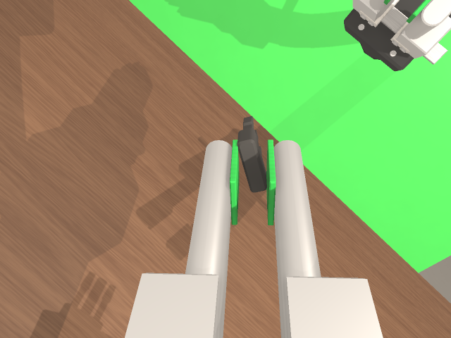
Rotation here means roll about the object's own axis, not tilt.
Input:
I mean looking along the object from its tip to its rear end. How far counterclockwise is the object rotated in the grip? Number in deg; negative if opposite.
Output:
-15
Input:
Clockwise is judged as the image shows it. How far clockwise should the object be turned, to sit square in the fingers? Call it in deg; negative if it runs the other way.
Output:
15
